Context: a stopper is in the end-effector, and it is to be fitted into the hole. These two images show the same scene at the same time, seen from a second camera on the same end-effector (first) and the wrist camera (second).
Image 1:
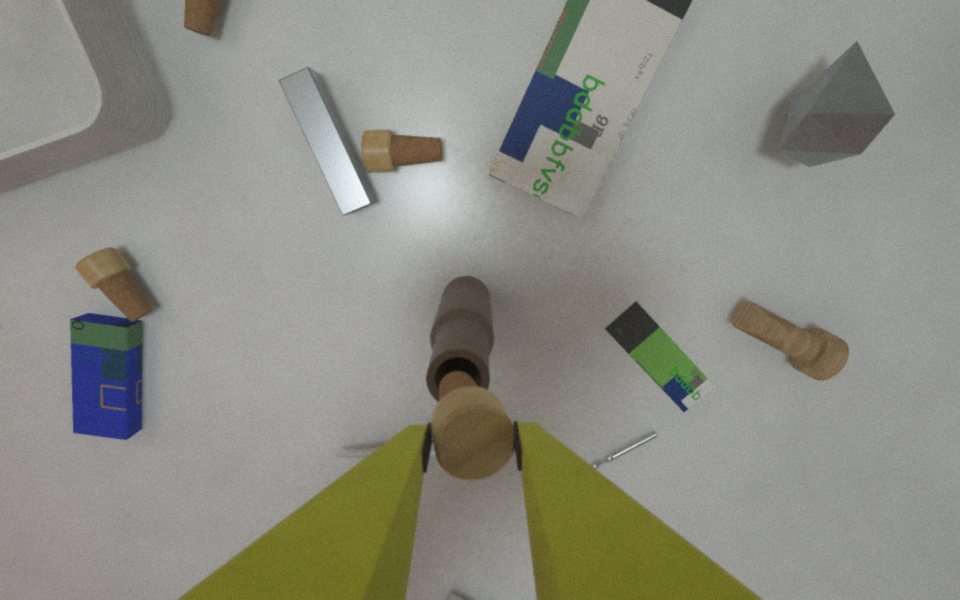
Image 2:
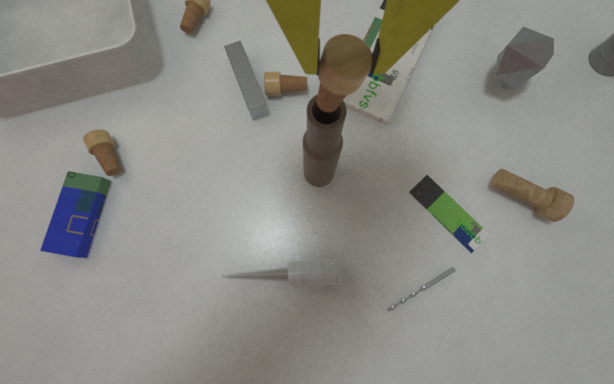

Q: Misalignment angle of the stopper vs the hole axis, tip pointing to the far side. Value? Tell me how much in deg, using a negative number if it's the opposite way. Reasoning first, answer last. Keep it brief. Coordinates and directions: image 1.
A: Tip at (456, 388)
30 mm back along its center line: (470, 428)
If it were straight, that would be at (452, 430)
The difference has a component of 3.6 px to the near side
At about 3.3 px/mm, that's 3.6 / 3.3 = 1.1 mm
Its back end leans asin(1.1 / 30) = 2° that way, so its tip points to the far side
=> +2
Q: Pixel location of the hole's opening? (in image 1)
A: (458, 379)
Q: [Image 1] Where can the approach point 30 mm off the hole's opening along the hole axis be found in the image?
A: (454, 417)
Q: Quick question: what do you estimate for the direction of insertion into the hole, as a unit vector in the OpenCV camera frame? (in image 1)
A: [0.00, -0.23, 0.97]
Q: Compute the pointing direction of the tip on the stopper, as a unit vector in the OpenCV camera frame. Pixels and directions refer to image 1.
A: [-0.17, -0.20, 0.96]
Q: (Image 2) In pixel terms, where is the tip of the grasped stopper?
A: (327, 101)
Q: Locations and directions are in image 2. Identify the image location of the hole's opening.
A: (326, 110)
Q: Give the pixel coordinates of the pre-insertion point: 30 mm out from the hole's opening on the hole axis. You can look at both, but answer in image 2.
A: (330, 81)
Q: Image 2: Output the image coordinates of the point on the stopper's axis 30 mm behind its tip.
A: (342, 68)
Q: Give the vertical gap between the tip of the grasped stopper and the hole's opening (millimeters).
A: 9.1 mm
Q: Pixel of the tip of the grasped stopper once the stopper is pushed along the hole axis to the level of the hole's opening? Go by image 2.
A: (326, 109)
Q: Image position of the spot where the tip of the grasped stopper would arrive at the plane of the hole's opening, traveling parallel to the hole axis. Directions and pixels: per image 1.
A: (457, 378)
